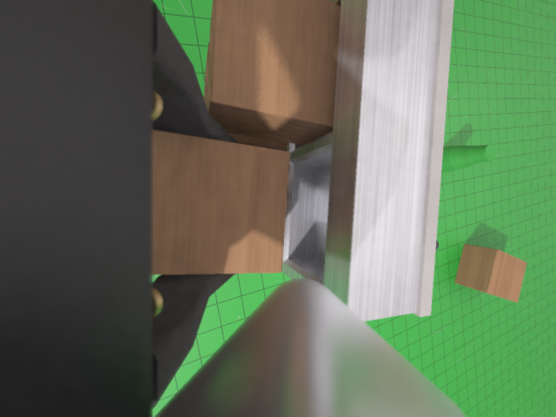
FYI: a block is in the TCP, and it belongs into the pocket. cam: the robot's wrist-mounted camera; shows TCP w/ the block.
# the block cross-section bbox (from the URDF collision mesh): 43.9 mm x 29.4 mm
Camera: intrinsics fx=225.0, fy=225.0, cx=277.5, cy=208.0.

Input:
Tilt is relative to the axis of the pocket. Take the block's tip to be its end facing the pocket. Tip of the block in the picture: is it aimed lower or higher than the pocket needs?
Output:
lower
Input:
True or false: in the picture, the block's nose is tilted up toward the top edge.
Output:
False
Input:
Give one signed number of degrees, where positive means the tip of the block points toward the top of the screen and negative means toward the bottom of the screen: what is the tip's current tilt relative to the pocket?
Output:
-1.7
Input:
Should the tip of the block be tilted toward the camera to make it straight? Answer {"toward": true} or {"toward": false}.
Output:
{"toward": false}
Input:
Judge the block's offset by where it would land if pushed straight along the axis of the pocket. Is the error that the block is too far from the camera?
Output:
Yes
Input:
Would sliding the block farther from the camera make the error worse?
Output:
Yes
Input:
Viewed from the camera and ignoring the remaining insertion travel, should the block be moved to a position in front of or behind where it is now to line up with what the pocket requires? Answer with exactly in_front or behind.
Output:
in_front
